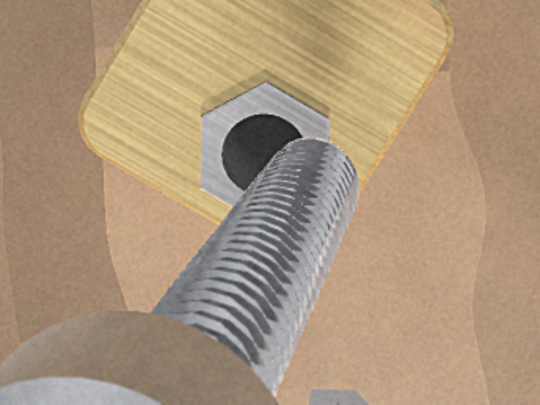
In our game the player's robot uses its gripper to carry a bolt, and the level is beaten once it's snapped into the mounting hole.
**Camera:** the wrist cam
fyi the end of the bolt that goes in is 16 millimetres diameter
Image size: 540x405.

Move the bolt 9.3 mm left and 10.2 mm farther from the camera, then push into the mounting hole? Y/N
No. Tilt the bolt's back end 9° right and 5° farther from the camera, pivoting on its leading end. Then make that move, and push it straight in.
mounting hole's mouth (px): (264, 155)
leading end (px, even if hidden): (312, 184)
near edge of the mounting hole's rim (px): (271, 114)
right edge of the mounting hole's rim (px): (306, 161)
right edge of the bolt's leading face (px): (356, 193)
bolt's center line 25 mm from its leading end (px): (279, 240)
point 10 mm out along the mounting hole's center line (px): (259, 176)
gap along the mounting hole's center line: 32.0 mm
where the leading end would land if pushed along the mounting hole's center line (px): (320, 112)
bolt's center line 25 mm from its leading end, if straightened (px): (304, 261)
